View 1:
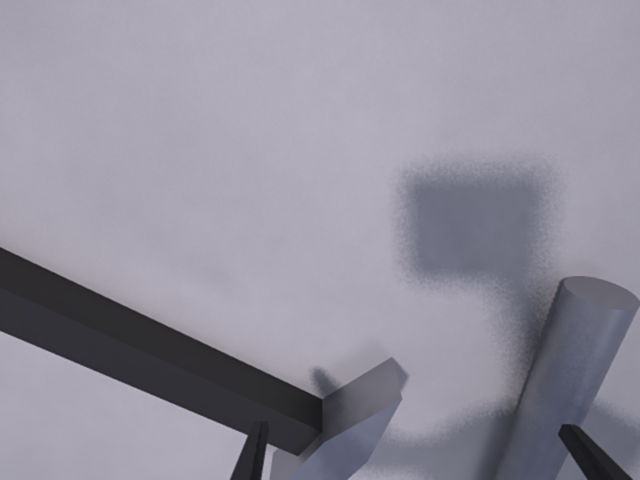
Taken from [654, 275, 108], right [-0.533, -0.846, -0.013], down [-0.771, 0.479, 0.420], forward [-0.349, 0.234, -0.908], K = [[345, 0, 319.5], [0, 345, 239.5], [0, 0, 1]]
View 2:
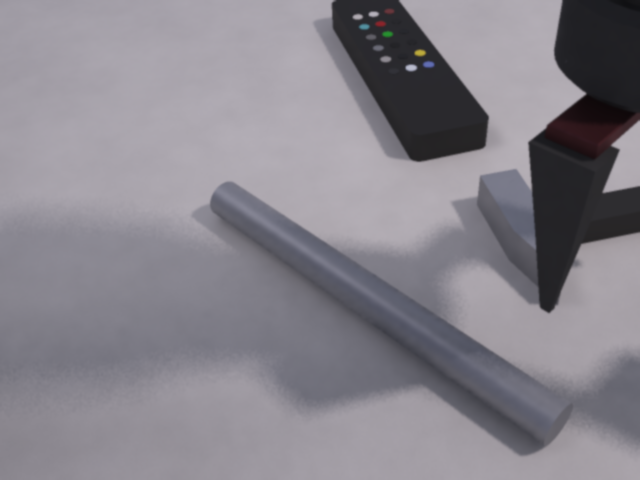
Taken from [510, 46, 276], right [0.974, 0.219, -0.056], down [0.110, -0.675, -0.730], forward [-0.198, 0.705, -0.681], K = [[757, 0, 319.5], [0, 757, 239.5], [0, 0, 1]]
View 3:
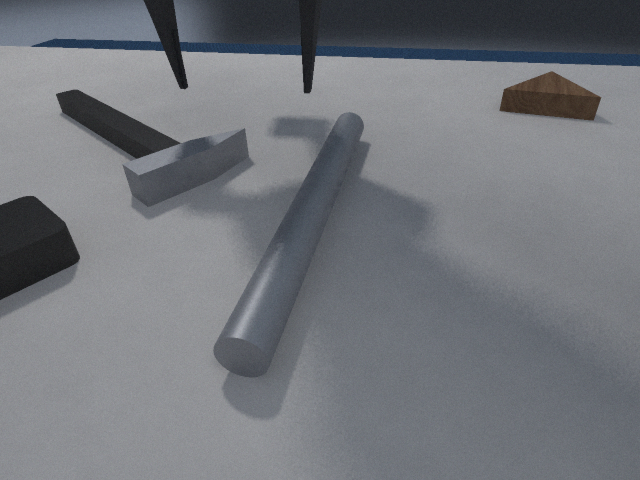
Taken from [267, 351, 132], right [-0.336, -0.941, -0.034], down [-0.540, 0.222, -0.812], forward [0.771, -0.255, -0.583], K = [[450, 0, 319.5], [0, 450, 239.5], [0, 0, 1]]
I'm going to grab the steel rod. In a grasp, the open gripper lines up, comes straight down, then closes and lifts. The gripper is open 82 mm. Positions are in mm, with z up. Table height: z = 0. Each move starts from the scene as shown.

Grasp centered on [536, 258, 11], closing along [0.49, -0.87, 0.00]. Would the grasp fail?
Yes

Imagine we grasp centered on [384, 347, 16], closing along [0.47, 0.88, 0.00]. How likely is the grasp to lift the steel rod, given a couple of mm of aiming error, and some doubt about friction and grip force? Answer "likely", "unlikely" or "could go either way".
unlikely
